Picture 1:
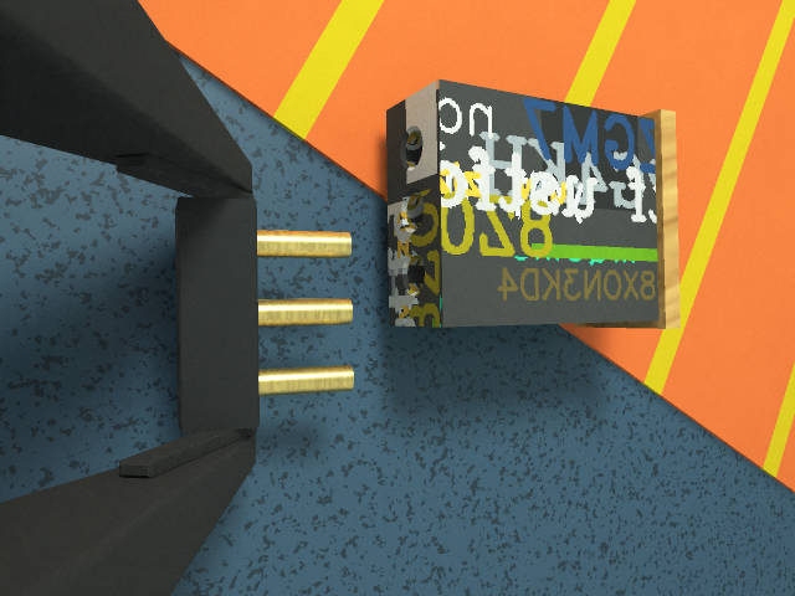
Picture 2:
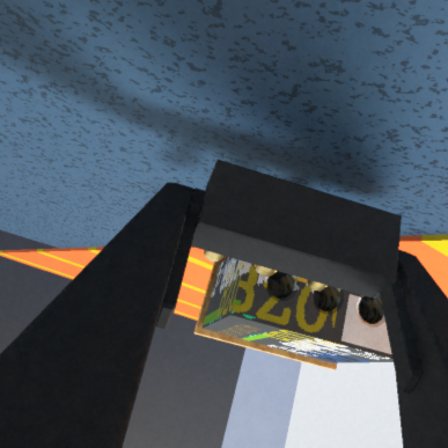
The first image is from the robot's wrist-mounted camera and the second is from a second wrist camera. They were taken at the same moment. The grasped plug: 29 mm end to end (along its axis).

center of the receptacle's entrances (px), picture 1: [412, 210]
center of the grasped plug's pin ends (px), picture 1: [349, 311]
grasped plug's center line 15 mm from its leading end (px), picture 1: [265, 312]
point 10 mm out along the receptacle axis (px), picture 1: [365, 207]
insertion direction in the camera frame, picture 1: [0.88, 0.00, 0.48]
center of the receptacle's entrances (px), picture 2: [327, 296]
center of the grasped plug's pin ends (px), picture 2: [266, 265]
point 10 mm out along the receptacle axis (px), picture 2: [341, 291]
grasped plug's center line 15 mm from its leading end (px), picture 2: [284, 244]
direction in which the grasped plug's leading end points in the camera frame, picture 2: [-0.29, 0.51, 0.81]
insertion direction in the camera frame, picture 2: [-0.26, 0.40, 0.88]
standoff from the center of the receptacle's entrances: 13.4 mm
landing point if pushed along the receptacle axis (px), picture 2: [254, 274]
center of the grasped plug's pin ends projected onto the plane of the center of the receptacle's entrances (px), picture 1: [413, 310]
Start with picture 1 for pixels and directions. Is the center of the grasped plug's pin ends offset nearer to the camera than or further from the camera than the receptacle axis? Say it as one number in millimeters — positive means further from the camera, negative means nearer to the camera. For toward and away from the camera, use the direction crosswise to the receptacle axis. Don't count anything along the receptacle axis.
-1.4
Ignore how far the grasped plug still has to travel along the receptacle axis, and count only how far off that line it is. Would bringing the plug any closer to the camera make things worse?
Yes
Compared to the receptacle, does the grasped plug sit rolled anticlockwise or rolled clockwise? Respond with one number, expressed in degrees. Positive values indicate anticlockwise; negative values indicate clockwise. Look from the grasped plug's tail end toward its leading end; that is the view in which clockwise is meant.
0.0
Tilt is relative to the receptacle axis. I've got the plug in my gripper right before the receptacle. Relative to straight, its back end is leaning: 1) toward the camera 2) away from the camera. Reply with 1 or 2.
2
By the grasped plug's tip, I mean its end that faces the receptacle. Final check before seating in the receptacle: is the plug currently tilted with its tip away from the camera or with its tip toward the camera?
It is tilted with its tip 8.0° toward the camera.
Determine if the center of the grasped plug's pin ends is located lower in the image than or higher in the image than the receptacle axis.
lower
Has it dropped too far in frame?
Yes
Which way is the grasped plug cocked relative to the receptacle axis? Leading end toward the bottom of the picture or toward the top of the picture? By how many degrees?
0.8° up
